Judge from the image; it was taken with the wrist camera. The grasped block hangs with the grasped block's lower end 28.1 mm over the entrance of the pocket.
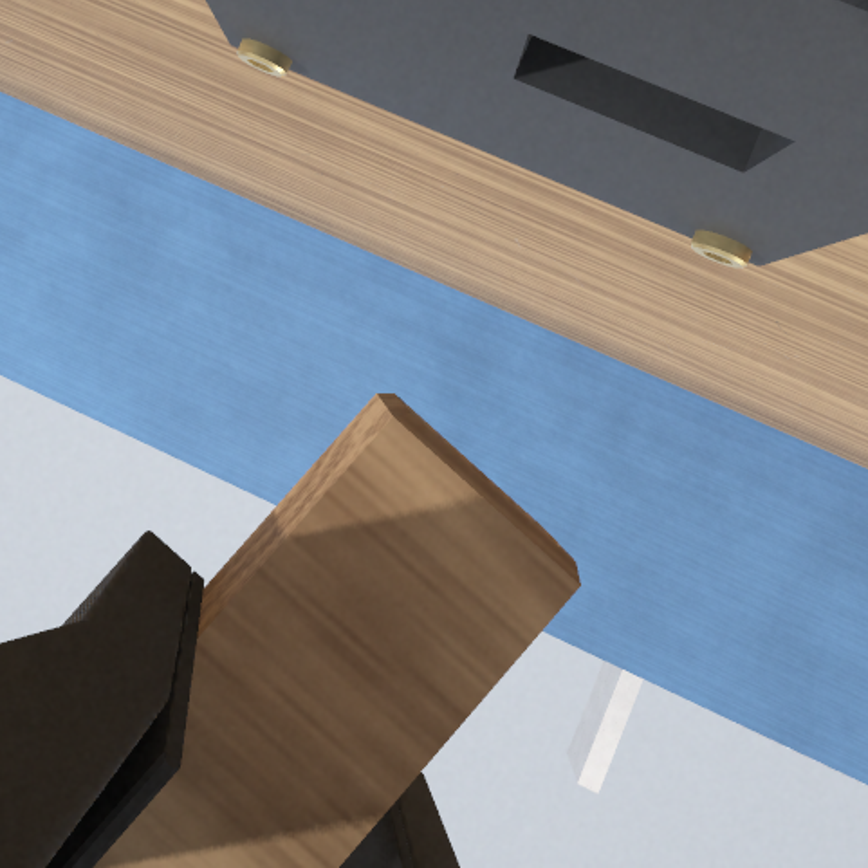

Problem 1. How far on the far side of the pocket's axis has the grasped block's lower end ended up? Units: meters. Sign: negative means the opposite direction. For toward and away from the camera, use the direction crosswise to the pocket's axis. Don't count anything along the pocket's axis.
0.0015
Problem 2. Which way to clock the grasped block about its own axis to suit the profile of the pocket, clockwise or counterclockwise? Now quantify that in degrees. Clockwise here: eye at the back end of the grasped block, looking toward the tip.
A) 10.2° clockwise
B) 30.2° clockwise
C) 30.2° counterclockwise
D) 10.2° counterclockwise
D
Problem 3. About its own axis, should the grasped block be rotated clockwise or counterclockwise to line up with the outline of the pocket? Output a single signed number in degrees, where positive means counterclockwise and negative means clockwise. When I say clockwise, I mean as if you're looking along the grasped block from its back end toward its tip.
10.2
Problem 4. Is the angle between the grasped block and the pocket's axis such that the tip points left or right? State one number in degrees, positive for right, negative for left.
18.1
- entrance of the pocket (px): (642, 107)
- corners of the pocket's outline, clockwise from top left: (528, 33), (795, 141), (743, 172), (513, 78)
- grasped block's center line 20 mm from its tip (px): (288, 694)
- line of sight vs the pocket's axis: 74.9°
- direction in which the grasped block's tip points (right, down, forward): [0.67, -0.74, 0.06]
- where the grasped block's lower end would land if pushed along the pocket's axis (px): (633, 110)
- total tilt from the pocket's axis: 18.1°
